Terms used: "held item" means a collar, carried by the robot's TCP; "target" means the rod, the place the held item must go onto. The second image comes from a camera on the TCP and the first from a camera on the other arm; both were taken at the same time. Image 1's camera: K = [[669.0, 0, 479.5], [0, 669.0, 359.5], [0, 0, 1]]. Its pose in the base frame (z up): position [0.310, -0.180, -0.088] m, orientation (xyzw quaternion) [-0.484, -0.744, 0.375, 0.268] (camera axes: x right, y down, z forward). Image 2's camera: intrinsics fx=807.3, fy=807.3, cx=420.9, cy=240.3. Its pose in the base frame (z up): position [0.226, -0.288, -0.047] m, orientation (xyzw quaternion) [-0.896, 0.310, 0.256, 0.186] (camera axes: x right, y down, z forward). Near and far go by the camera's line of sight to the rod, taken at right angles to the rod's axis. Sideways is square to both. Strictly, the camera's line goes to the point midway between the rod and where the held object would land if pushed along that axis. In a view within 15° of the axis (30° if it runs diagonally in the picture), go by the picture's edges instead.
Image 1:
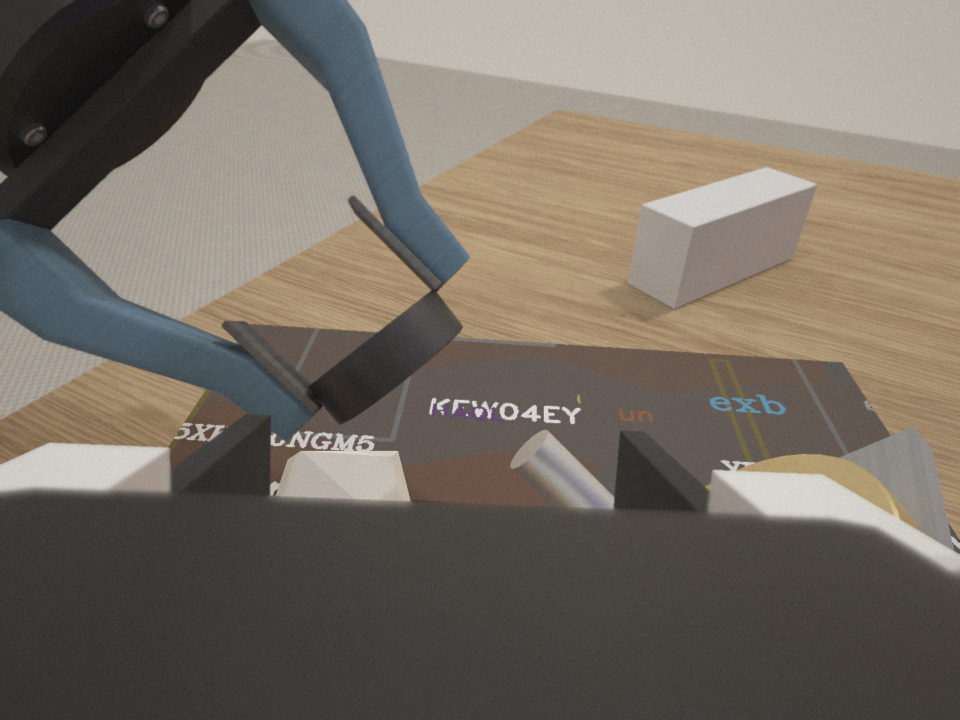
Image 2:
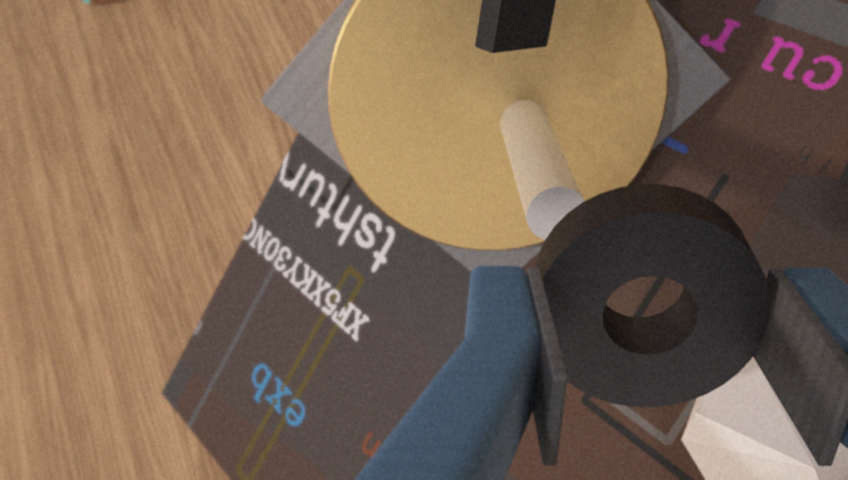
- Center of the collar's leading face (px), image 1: (401, 374)
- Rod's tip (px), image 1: (529, 448)
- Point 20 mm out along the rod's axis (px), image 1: (471, 392)
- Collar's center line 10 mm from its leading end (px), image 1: (374, 341)
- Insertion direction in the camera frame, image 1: [0.70, 0.70, 0.12]
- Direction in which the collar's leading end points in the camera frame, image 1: [0.61, 0.78, 0.13]
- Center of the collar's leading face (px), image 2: (640, 281)
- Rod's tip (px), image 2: (556, 214)
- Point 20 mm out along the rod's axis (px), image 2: (573, 260)
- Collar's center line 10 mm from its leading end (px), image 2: (648, 312)
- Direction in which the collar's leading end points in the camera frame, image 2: [0.11, -0.46, 0.88]
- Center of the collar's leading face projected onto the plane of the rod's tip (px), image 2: (598, 195)
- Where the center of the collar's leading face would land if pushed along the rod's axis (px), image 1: (507, 477)

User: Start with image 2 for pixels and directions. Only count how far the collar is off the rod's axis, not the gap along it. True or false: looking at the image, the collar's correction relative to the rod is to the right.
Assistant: False

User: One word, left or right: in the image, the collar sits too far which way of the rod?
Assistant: right

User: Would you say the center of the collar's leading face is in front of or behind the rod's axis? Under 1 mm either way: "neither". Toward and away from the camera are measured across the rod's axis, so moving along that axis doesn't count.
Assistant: neither

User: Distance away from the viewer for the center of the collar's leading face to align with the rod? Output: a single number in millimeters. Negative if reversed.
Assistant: 0.4

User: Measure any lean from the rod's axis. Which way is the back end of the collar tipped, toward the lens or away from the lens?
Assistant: Toward the lens

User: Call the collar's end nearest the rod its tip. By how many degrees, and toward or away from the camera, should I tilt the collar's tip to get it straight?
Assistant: 3 degrees, toward the camera.
